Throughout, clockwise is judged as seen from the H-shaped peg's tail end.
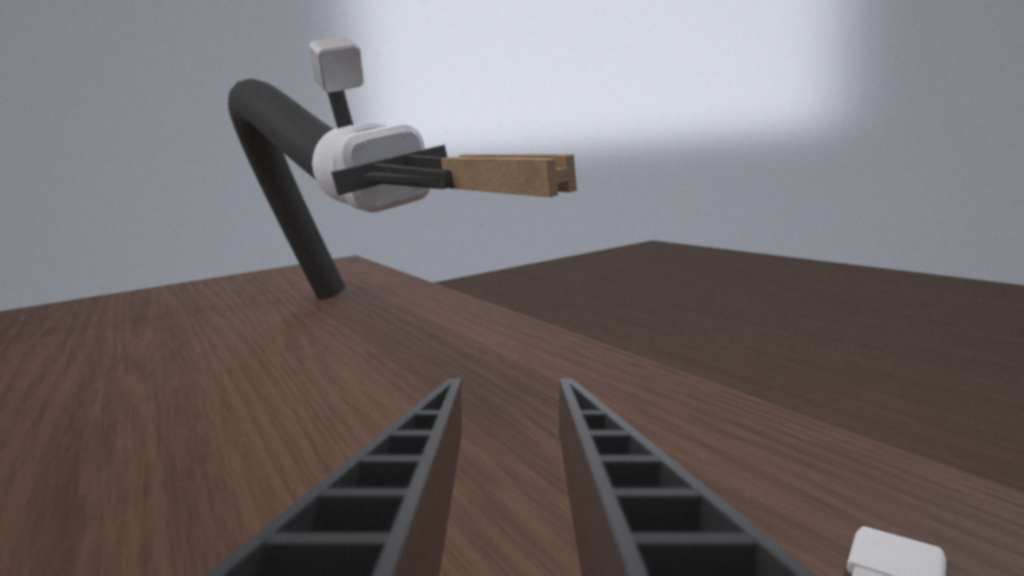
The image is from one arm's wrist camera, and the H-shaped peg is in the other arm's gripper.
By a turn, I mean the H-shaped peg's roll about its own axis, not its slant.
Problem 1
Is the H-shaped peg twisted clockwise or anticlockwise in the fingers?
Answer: anticlockwise

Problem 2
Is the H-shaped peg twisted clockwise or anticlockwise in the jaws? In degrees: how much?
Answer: 4° anticlockwise
